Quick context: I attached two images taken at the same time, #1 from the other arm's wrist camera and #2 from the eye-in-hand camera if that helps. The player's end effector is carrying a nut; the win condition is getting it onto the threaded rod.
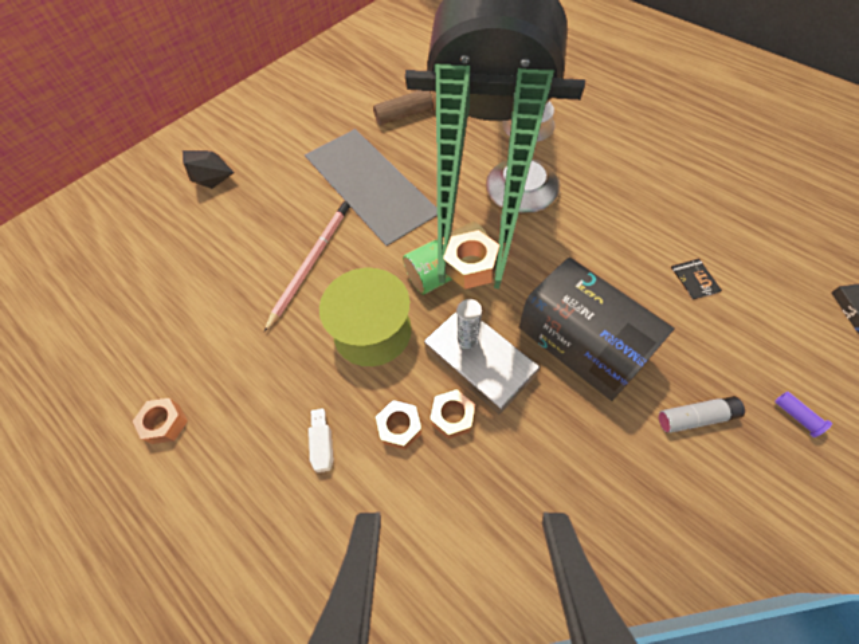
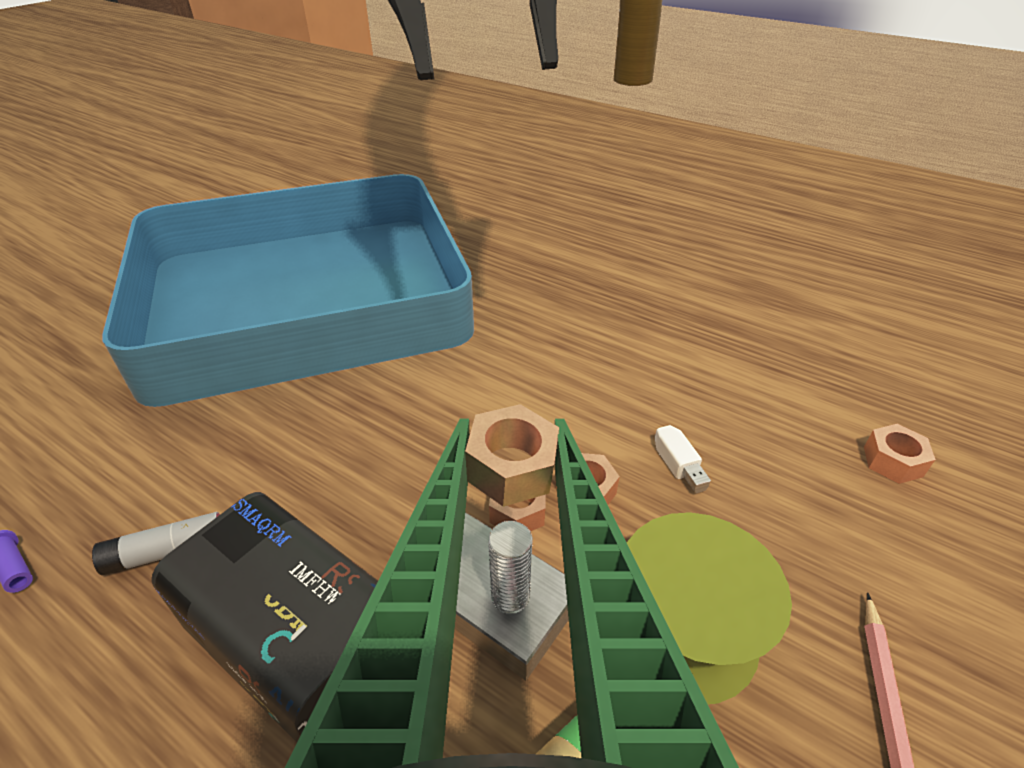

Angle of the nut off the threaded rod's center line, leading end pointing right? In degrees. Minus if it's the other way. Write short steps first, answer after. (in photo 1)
Leading end at x=471, y=267
10 mm back along its center line: x=471, y=256
If it were straight, that would be at x=472, y=256
The difference has a component of 1.1 px left
At about 1.89 px/mm, that's 1.1 / 1.89 = 0.6 mm
Its top leans asin(0.6 / 10) = 3° that way, so its leading end points right
Answer: 3
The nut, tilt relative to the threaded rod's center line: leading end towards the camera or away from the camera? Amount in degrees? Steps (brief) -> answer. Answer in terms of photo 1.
Leading end at x=471, y=267
10 mm back along its center line: x=471, y=256
If it were straight, that would be at x=472, y=256
The difference has a component of 0.4 px away from the camera
At about 1.52 px/mm, that's 0.4 / 1.52 = 0.3 mm
Its top leans asin(0.3 / 10) = 2° that way, so its leading end points towards the camera
Answer: Towards, 2 degrees
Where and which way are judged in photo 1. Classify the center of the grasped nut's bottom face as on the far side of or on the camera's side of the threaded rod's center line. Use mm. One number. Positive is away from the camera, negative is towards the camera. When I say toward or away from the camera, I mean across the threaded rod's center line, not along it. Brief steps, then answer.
Photo 1: leading end at x=471, y=267, threaded rod at x=469, y=309
Photo 2: leading end at x=510, y=468, threaded rod at x=510, y=538
Let g be the gap along the axis, d the offset away from photo 1's camera, and s the offset to the right in photo 1
s ≈ 0.0 mm
In photo 1 it looks 23.1 mm out along the axis: 0.51 g + 0.86 d = 23.1
In photo 2 it looks 20.9 mm out along the axis: 0.56 g - 0.83 d - 0.04 s = 20.9
Solving: g = 41.1 mm, d = 2.5 mm
Answer: 2.5
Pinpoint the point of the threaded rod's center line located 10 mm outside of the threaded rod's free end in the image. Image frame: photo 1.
x=469, y=301
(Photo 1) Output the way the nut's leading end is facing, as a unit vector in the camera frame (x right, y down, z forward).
[0.10, 0.51, 0.85]
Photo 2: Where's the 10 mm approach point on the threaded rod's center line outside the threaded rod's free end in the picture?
x=510, y=521
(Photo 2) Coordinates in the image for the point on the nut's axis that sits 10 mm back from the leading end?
x=512, y=447
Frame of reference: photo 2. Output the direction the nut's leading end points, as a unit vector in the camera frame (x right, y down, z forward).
[-0.06, 0.73, 0.68]
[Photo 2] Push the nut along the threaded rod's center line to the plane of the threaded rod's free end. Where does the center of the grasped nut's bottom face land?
x=510, y=544
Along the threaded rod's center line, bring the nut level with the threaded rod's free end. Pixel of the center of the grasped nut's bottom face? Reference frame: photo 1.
x=469, y=306
